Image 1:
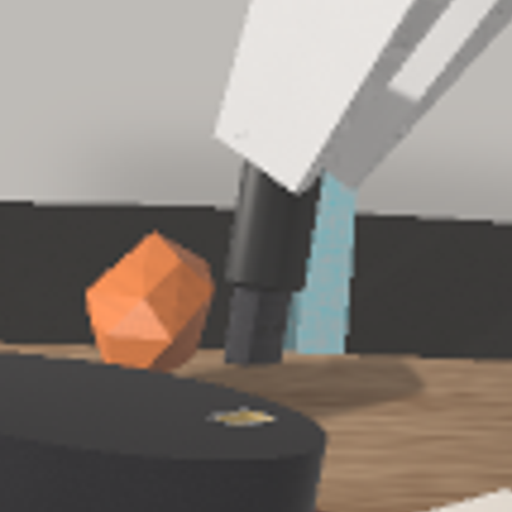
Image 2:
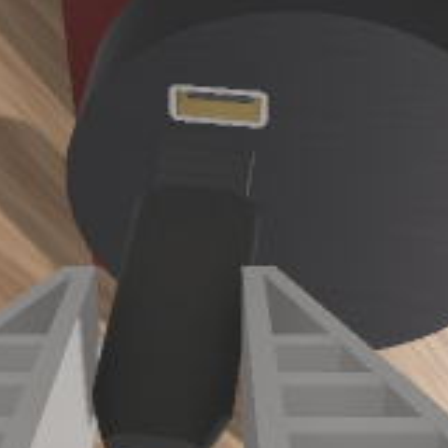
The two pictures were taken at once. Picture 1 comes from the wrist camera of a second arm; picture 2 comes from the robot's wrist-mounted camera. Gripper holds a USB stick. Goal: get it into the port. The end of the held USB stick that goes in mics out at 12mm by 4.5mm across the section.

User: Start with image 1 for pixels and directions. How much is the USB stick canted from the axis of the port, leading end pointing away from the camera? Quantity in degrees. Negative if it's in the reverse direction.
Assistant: 0

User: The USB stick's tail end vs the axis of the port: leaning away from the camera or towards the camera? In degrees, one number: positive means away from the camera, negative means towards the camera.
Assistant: 0

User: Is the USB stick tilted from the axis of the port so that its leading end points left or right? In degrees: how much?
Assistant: 0 deg

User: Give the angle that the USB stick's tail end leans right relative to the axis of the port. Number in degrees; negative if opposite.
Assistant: 0

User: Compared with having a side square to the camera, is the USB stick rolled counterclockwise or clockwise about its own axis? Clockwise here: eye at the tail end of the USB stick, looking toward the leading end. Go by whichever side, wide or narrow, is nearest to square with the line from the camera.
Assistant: Clockwise

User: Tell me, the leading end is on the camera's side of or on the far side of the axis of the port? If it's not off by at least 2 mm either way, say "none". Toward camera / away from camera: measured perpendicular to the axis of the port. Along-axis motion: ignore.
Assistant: none

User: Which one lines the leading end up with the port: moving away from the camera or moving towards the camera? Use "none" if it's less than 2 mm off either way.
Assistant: none
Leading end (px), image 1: [252, 363]
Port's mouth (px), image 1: [243, 417]
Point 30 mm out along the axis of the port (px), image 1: [274, 229]
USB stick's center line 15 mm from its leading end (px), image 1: [267, 268]
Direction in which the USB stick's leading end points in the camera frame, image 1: [-0.15, 0.97, 0.19]
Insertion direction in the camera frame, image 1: [-0.15, 0.97, 0.19]
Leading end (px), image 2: [210, 148]
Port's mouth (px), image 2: [218, 106]
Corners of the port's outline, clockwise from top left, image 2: [175, 89], [261, 96], [260, 122], [176, 115]
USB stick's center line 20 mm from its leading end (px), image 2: [189, 255]
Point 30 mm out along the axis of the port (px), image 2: [189, 262]
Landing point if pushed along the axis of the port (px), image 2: [217, 106]
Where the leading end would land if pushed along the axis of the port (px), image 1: [243, 417]

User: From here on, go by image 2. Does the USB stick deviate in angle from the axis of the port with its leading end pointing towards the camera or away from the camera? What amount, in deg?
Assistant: 0 deg
